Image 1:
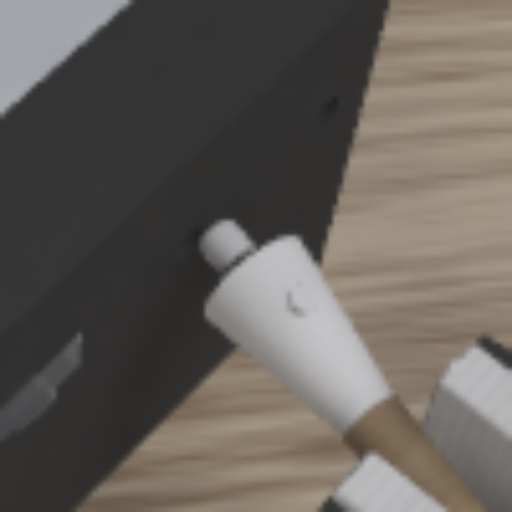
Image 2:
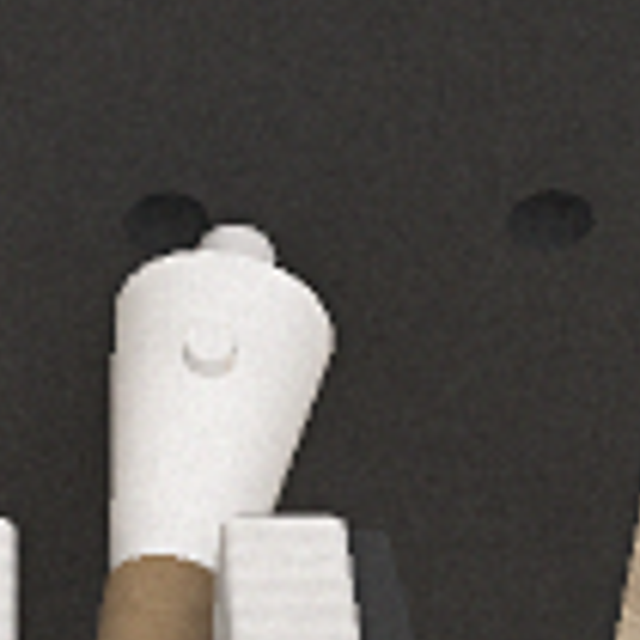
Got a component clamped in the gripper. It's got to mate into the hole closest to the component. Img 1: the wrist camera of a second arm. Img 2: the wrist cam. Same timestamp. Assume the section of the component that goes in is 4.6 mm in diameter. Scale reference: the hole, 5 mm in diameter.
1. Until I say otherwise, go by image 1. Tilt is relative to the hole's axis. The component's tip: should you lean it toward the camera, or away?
toward

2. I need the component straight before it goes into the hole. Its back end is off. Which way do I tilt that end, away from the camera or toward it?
Away from the camera.

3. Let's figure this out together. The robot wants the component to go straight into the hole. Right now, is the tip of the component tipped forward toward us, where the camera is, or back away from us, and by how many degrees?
Back away from us, 3 degrees.

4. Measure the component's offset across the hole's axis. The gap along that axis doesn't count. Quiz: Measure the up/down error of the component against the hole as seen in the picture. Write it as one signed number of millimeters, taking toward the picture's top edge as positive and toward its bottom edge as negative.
+3.0 mm

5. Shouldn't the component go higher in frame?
No

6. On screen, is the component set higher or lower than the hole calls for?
higher

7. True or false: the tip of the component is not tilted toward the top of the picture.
False

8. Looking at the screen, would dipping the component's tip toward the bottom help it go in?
Yes

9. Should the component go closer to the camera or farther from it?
Closer

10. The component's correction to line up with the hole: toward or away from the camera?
Toward
